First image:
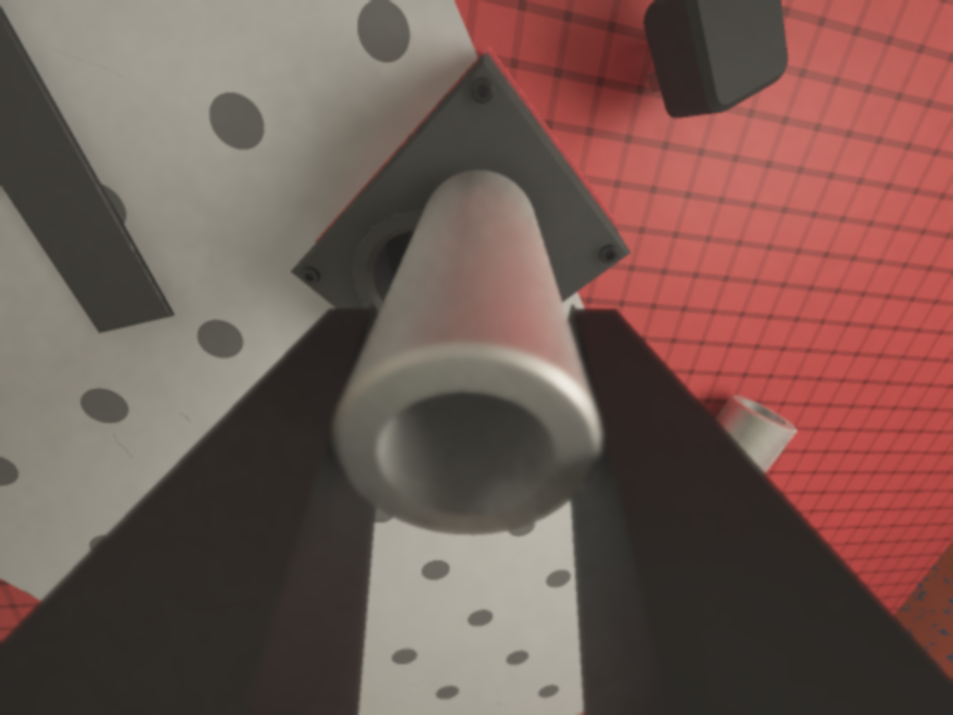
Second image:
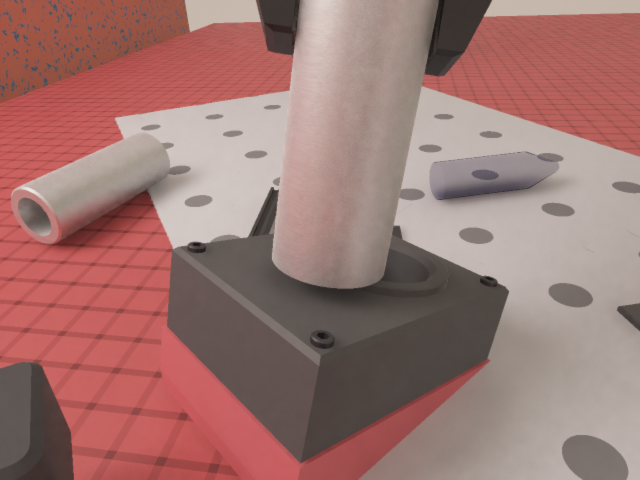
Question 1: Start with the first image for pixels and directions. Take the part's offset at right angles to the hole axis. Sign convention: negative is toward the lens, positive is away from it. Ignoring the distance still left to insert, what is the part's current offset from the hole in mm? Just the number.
-23.4
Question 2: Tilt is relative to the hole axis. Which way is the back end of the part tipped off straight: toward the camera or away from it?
The back end is tipped toward the camera.
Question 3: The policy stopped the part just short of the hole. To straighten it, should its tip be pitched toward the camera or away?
Its tip should be pitched toward the camera.
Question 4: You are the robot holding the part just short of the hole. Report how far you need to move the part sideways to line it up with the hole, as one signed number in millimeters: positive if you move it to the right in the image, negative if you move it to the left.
-12.7 mm
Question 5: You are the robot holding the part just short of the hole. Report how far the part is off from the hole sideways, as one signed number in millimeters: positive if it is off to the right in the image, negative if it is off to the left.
+12.7 mm
